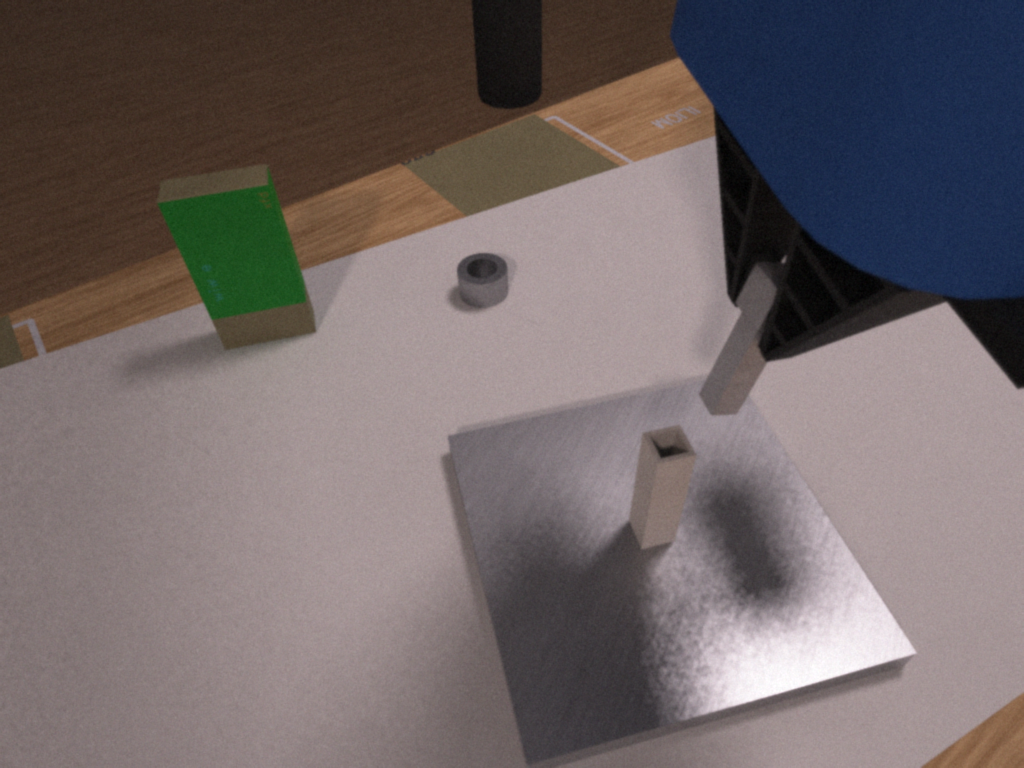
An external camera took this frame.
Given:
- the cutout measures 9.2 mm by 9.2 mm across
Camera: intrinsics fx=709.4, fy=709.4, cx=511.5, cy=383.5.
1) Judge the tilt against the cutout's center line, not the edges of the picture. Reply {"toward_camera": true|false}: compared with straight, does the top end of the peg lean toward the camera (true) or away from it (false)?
{"toward_camera": false}
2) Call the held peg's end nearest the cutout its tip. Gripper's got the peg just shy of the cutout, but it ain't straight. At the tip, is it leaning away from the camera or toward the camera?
Toward
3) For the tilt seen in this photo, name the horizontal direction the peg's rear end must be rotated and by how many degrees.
Left, 11°
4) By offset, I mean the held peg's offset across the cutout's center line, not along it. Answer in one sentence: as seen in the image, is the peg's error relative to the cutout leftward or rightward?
Its error is rightward.
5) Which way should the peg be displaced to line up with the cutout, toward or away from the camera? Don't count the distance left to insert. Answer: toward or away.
toward
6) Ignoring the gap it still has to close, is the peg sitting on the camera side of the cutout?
No
